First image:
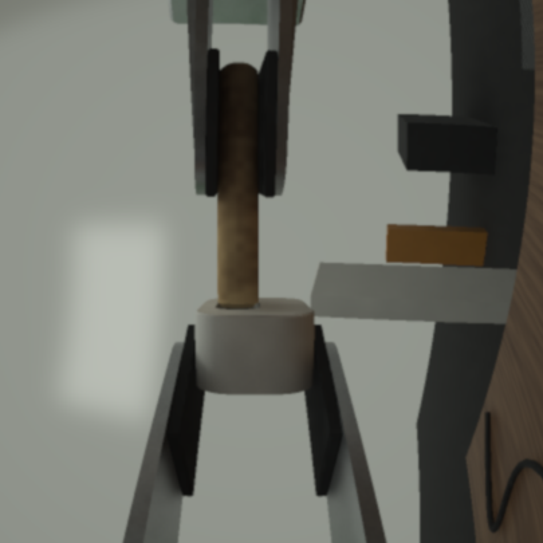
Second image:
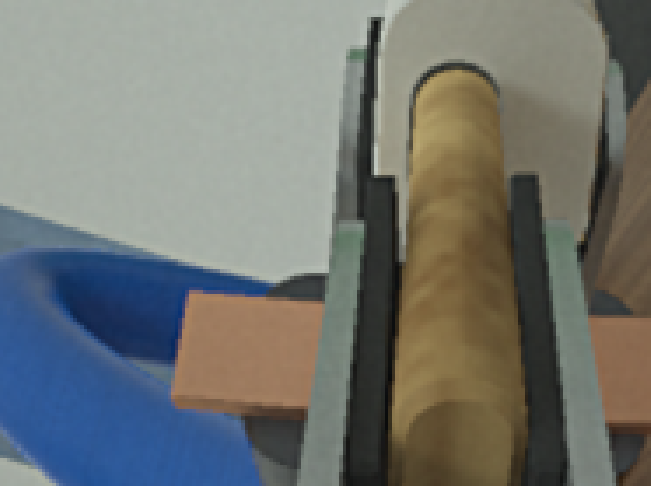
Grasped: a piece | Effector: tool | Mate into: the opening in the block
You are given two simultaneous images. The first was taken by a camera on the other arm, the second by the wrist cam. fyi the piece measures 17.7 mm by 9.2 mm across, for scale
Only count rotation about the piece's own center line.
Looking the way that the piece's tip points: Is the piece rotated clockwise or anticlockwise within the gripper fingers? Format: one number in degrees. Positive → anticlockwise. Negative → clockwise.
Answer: -4
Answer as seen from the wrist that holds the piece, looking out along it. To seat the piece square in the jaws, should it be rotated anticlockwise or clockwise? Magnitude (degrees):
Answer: anticlockwise, 4 deg
